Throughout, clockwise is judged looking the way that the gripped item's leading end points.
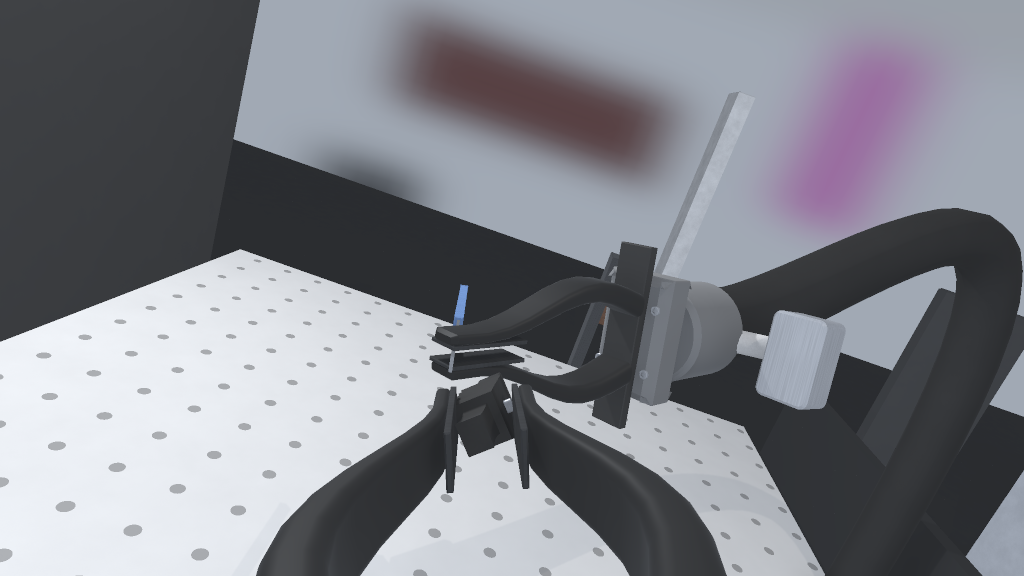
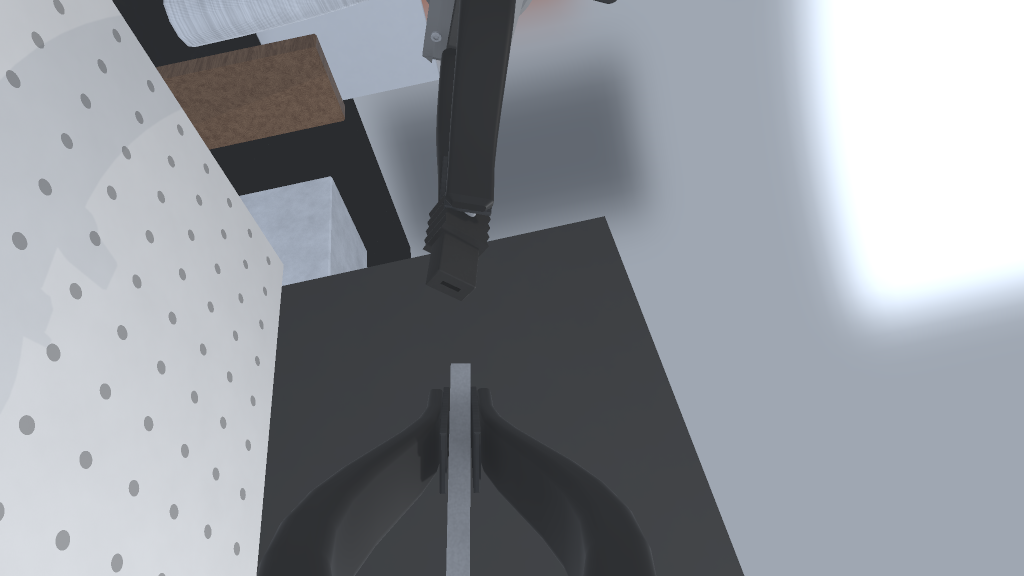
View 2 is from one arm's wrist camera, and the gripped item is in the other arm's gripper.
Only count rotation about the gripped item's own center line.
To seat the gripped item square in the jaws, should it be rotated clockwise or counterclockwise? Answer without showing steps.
clockwise
